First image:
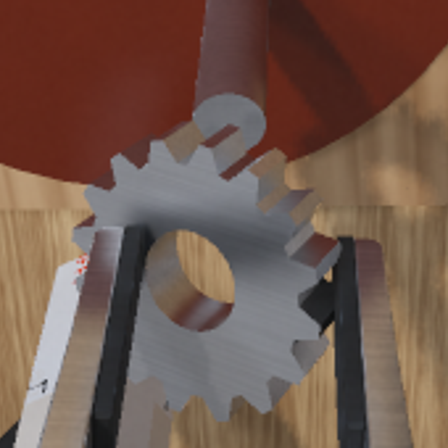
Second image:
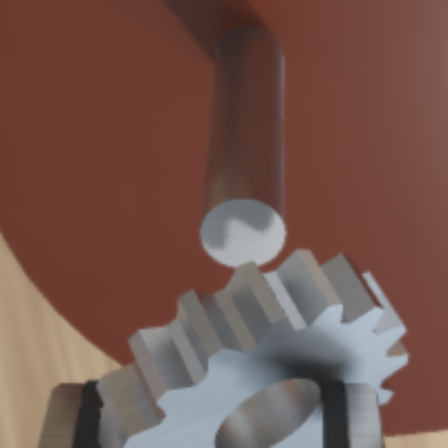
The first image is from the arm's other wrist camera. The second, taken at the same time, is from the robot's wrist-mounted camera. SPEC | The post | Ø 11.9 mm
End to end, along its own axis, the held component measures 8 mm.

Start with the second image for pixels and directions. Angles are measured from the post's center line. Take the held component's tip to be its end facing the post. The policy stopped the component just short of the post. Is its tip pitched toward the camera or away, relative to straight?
Its tip is pitched toward the camera.
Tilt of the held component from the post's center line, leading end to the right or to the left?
Left
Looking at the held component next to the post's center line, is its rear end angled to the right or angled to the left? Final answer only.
Right
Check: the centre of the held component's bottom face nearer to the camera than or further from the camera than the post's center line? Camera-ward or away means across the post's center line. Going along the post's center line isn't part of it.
Nearer
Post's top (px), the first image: [228, 124]
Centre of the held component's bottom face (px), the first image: [219, 254]
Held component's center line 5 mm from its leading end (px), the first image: [201, 270]
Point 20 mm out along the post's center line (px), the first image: [222, 213]
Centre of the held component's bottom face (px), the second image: [238, 361]
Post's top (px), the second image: [242, 233]
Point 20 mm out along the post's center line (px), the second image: [239, 333]
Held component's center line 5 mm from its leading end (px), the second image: [256, 395]
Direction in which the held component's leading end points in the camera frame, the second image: [-0.45, -0.57, 0.69]
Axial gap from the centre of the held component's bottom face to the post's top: 26 mm
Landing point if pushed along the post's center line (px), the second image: [242, 225]
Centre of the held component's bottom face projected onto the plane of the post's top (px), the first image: [228, 131]
